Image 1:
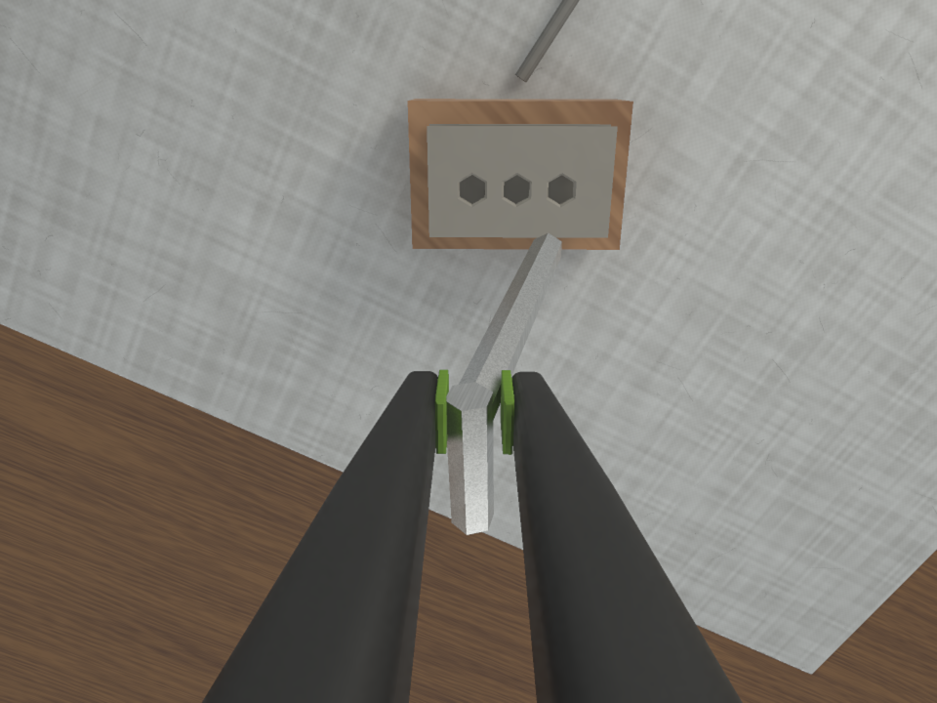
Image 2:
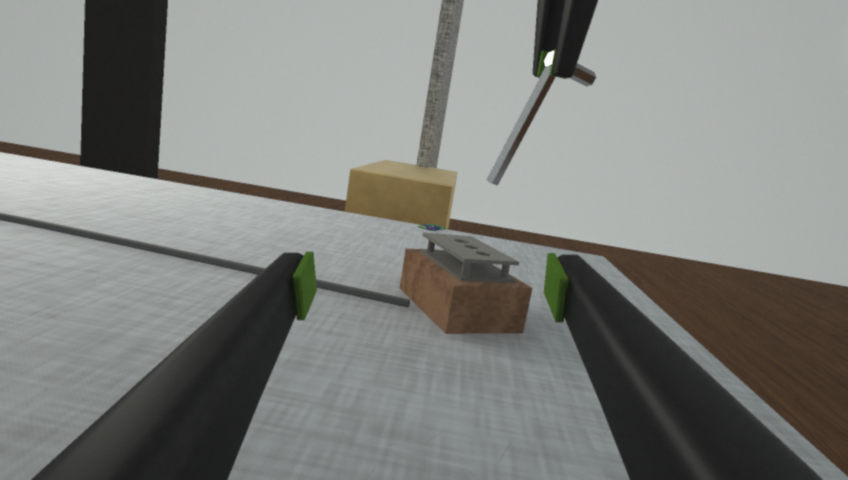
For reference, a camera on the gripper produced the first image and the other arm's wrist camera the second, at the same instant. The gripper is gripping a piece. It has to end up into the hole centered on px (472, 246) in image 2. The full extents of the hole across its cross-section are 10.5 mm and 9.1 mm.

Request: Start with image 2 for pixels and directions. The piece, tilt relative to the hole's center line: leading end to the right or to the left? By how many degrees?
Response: 17° left
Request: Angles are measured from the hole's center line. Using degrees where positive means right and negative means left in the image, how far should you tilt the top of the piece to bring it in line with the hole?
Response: -17°
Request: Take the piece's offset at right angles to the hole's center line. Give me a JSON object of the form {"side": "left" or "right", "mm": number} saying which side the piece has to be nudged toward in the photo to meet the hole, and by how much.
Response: {"side": "left", "mm": 5.3}
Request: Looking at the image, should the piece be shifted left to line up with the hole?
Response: Yes
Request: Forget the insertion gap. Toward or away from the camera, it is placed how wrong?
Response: Too far away from the camera
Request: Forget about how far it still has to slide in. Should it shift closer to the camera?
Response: Yes
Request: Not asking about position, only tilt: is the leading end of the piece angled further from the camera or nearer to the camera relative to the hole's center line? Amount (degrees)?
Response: 9° further
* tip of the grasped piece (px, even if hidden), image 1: (548, 247)
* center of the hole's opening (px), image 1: (516, 190)
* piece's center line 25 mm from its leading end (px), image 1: (530, 284)
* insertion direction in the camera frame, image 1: [0.01, -0.38, 0.92]
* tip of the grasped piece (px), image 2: (492, 182)
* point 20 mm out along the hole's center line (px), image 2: (477, 217)
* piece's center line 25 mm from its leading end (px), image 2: (510, 148)
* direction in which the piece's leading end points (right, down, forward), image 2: [-0.42, 0.84, 0.36]
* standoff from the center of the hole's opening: 43.0 mm
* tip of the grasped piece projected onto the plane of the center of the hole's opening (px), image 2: (480, 245)
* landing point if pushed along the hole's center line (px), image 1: (535, 219)
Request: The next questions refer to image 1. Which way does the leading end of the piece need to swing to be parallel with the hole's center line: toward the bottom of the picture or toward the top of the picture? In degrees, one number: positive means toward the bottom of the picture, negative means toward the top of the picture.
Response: 10
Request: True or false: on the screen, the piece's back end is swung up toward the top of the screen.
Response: False
